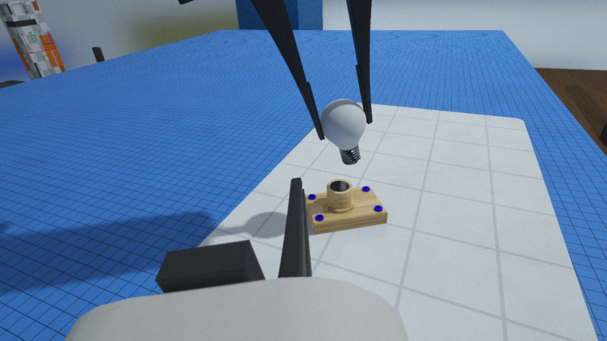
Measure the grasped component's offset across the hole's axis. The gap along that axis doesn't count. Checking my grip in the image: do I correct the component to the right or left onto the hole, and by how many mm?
Left, 8 mm
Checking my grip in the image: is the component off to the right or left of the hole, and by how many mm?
Right, 8 mm
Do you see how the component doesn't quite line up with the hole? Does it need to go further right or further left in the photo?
It needs to go further left.
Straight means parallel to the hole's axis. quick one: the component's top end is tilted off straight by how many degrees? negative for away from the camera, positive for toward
+7°
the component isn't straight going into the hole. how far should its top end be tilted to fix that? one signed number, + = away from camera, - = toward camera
+7°
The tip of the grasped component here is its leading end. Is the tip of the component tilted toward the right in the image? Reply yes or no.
yes
